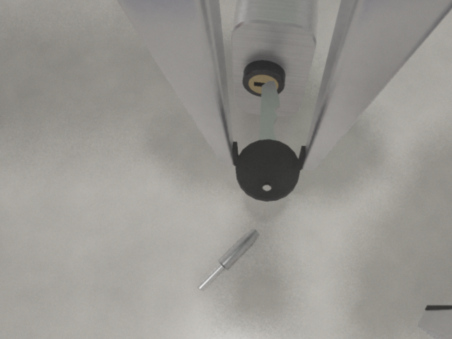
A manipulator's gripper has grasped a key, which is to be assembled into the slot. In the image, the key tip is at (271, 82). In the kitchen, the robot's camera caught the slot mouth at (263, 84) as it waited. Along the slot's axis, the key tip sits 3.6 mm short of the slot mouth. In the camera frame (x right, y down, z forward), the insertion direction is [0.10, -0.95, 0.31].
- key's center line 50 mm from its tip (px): (267, 181)
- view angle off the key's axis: 53 degrees
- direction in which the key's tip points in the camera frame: [0.05, -0.95, 0.31]
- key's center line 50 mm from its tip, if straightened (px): (261, 180)
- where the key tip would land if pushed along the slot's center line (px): (272, 76)
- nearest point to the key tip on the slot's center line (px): (262, 91)
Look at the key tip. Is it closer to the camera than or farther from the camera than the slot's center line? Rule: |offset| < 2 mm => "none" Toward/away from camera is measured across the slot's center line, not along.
closer
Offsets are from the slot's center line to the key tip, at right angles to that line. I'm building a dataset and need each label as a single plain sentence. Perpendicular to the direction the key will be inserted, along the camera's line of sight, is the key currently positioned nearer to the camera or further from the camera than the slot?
It is positioned nearer to the camera.
